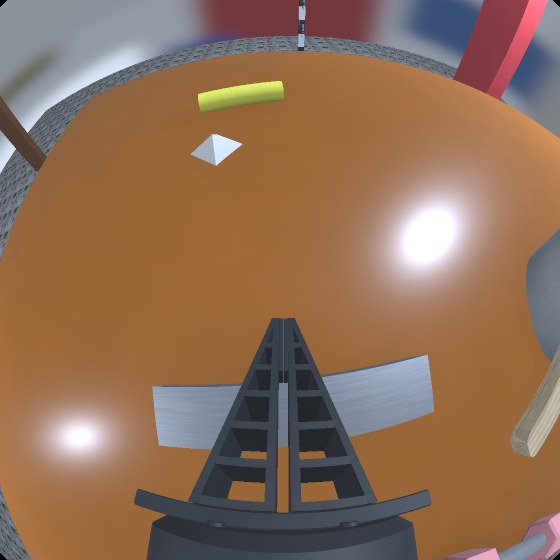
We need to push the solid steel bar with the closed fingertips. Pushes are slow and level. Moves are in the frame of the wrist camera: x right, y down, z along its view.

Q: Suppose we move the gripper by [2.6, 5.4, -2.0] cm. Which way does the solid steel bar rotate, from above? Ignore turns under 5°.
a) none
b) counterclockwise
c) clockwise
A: c
